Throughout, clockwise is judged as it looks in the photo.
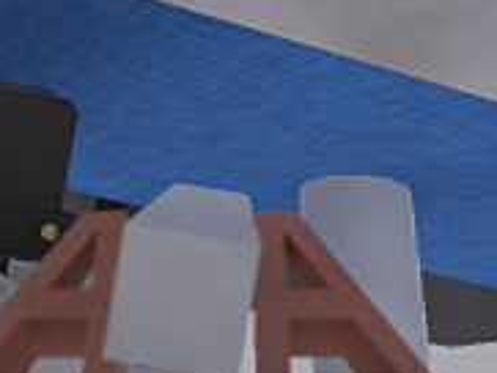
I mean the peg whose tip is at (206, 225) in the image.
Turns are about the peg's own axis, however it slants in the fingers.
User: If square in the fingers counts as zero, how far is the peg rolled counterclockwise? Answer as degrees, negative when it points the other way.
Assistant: -9
